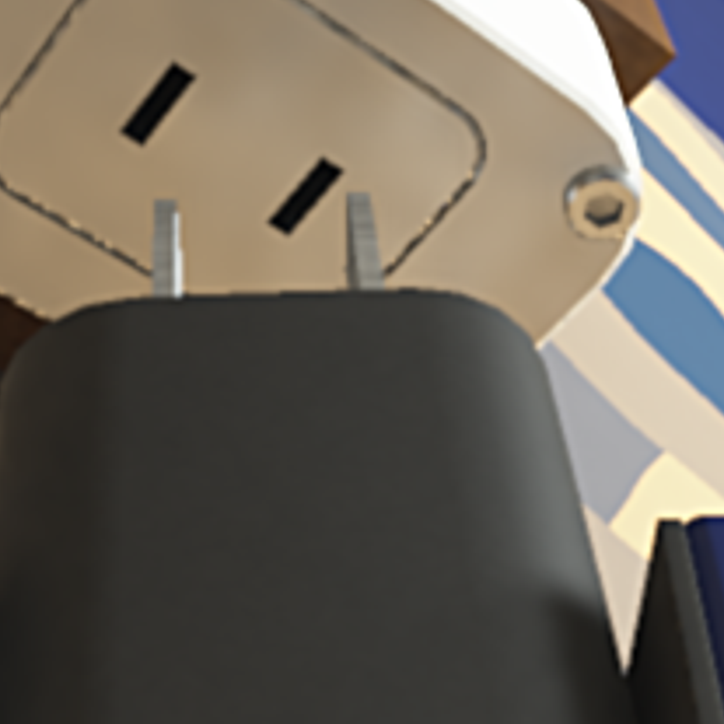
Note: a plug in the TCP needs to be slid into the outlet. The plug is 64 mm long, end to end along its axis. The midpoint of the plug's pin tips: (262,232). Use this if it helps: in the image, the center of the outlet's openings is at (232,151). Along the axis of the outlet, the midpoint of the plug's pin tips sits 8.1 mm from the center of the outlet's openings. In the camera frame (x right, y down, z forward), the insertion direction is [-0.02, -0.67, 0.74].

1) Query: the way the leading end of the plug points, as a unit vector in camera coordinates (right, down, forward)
[-0.09, -0.70, 0.70]

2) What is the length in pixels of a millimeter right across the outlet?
14.2

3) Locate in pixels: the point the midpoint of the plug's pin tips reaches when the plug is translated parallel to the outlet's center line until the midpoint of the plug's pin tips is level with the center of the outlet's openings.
(265,173)

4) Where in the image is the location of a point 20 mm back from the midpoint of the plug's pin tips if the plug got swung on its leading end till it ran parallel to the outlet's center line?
(252,411)

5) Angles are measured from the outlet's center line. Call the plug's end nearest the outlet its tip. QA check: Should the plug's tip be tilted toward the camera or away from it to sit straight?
The tip should be tilted 2° away from the camera.

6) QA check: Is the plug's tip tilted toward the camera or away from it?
The tip is tilted 2° toward the camera.

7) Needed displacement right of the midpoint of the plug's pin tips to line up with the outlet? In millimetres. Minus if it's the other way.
-2

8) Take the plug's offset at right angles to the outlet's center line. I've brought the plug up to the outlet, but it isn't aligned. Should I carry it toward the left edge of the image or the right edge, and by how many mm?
The left edge, 2 mm

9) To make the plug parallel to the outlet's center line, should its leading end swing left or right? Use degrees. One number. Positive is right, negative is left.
4

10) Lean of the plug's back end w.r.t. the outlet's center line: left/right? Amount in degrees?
4° right

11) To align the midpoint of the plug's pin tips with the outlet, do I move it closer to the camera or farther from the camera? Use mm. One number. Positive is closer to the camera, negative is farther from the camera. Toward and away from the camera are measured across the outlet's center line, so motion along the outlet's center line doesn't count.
2

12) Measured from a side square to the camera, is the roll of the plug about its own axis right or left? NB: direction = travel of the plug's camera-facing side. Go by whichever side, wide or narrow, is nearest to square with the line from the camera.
right

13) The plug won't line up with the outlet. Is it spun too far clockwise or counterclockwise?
It's spun 36° too far counterclockwise.

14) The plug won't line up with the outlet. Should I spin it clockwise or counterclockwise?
Spin it 36° clockwise.
